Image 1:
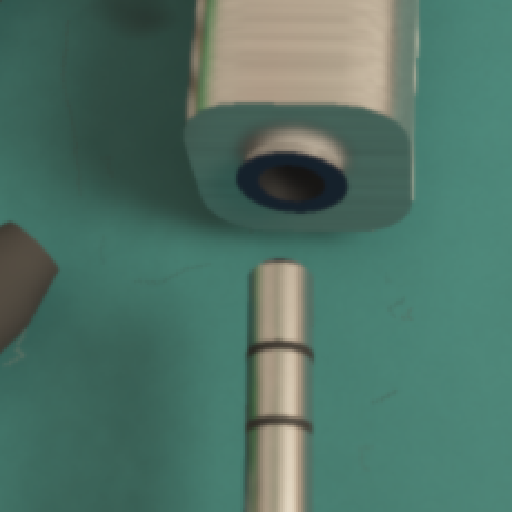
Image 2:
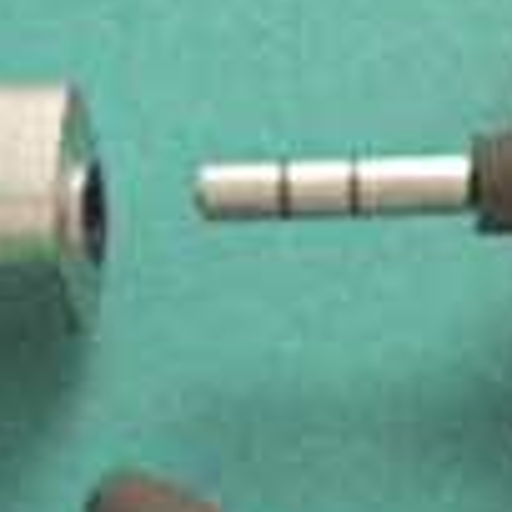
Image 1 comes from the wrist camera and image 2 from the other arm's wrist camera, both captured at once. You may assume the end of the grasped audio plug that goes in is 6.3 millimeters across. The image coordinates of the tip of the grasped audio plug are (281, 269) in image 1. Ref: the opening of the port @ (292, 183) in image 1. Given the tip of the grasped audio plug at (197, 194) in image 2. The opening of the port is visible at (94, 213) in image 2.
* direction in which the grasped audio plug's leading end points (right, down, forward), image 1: [-0.02, -0.95, 0.31]
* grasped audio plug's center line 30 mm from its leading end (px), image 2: (474, 185)
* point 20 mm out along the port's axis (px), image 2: (276, 212)
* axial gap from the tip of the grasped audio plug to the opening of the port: 11.9 mm
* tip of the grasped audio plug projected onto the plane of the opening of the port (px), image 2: (88, 195)
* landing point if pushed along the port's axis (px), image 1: (288, 164)
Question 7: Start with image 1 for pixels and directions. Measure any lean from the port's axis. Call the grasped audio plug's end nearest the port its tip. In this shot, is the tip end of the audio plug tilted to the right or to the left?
It's tilted to the left.
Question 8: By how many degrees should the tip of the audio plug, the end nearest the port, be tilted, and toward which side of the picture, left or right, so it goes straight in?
3° to the right
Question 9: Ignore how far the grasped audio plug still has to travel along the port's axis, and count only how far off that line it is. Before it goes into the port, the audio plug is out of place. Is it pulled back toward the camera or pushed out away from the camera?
Pulled back
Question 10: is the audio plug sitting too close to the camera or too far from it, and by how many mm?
too close to the camera, 3.4 mm
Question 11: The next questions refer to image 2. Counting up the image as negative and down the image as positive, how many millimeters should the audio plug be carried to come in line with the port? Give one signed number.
+2.0 mm
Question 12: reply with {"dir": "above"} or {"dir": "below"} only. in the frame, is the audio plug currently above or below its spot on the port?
{"dir": "above"}
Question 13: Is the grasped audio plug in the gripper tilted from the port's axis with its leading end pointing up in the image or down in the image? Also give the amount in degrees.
down, 2°
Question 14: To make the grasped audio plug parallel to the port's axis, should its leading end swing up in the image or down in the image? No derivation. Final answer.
up
